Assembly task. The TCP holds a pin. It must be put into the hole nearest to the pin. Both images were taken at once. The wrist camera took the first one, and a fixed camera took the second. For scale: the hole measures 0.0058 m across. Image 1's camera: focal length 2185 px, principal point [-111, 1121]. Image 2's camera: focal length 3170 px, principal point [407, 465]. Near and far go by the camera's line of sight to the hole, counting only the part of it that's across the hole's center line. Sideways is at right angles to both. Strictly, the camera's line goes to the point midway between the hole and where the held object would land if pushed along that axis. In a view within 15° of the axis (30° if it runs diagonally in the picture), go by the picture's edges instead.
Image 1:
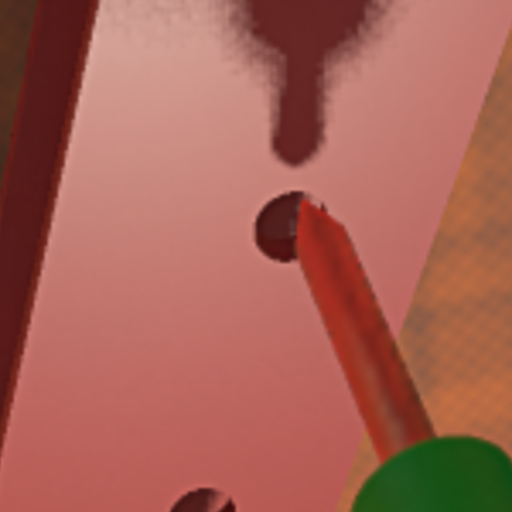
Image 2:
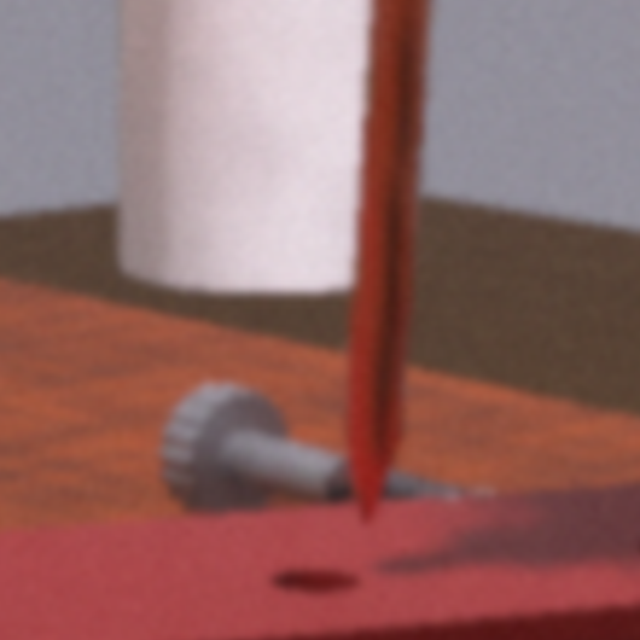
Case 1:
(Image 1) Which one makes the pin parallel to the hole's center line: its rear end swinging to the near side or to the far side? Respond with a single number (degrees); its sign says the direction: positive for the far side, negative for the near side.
-2

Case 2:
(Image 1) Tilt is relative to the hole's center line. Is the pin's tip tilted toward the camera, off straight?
Yes.

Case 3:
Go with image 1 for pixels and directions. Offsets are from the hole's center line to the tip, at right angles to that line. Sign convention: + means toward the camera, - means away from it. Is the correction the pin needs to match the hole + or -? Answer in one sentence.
The correction is -.

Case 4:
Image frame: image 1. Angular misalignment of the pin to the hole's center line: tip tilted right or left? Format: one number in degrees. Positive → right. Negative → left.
-4

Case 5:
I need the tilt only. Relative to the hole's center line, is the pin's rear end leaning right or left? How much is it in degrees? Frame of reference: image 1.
Right, 4°
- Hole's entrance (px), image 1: [291, 227]
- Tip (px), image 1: [304, 202]
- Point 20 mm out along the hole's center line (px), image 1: [329, 373]
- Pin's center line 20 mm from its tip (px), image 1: [367, 352]
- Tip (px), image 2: [366, 522]
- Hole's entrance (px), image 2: [315, 580]
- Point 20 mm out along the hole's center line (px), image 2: [322, 277]
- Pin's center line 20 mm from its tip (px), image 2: [386, 224]
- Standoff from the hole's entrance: 3.5 mm
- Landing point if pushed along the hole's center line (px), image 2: [365, 573]
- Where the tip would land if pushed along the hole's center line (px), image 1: [297, 179]
